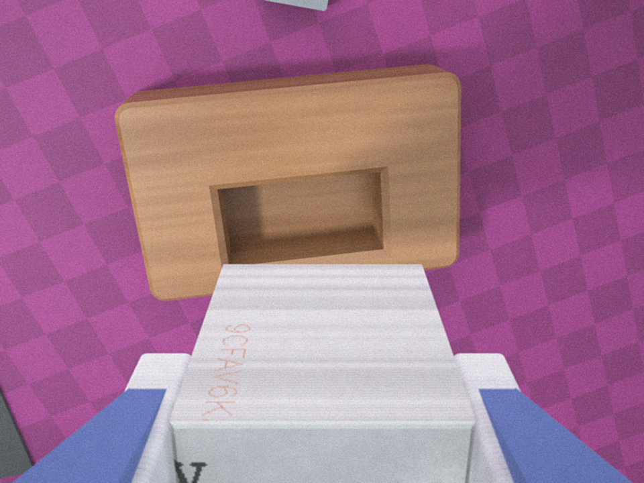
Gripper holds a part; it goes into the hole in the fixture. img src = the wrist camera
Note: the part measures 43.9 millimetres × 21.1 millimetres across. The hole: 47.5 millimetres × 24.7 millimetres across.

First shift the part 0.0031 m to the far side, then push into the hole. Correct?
Not yet. That move goes the wrong way. Swing the part's back end 6 degrees right, pivoting on its leading end. Twist it 4 degrees counterclockwise, as seen from its back end. Move the part 0.0031 m to the near side. Then push it straight in.

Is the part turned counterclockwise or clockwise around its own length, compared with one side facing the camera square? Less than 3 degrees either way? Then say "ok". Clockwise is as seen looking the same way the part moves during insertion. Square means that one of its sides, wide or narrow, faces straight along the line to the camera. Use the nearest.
ok

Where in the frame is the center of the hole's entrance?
(304, 222)

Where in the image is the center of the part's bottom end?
(322, 304)

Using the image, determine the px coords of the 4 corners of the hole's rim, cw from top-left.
(217, 191), (381, 173), (385, 251), (228, 269)

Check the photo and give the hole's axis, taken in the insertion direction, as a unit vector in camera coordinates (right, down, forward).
[-0.11, -0.38, 0.92]

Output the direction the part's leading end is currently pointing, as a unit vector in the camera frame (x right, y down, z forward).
[0.00, -0.39, 0.92]

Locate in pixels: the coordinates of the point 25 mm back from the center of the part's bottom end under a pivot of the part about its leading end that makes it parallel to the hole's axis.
(336, 366)

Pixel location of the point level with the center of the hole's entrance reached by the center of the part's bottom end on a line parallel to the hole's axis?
(305, 232)
